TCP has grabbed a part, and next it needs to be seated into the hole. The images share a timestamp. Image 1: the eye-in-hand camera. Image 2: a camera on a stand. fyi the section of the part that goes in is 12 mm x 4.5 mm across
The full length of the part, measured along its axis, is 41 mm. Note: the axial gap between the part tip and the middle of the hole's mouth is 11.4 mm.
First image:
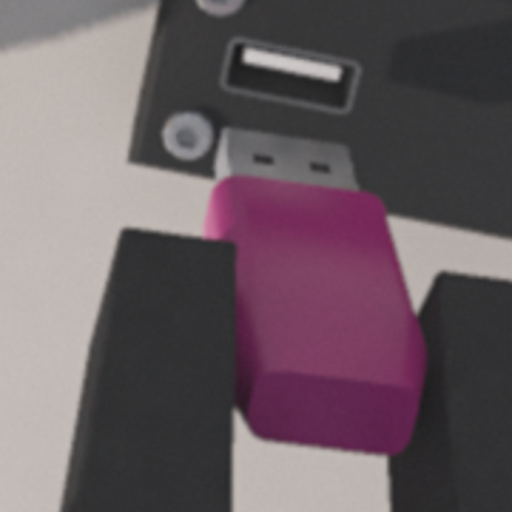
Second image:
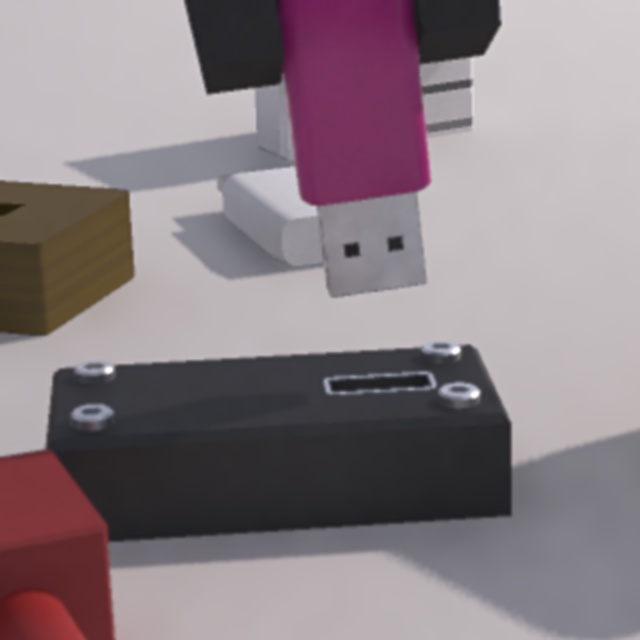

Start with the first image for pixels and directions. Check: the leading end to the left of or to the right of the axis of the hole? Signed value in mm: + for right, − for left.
-1.0

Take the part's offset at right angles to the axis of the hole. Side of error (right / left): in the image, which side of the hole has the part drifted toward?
Left

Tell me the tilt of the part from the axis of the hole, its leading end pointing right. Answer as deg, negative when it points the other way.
-5.1

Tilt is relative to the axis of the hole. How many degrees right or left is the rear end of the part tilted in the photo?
5.1° right.

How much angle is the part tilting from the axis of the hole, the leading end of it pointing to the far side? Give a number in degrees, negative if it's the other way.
-1.1

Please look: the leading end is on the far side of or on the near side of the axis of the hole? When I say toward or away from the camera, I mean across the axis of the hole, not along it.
far side

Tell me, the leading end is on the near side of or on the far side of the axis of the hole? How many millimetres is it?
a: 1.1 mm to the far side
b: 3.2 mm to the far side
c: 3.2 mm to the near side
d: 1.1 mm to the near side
b

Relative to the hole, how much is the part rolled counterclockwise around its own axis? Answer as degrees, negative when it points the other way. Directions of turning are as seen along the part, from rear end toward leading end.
1.0
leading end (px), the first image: (281, 156)
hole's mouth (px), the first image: (290, 75)
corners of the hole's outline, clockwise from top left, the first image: (234, 41), (357, 66), (345, 110), (223, 85)
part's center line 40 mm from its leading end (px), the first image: (331, 408)
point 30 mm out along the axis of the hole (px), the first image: (293, 222)
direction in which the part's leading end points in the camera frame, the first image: [-0.05, -0.37, 0.93]
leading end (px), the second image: (376, 286)
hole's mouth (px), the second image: (379, 383)
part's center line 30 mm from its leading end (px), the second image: (347, 41)
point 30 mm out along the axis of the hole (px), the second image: (374, 142)
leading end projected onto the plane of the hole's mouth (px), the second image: (378, 374)
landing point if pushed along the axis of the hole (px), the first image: (280, 105)
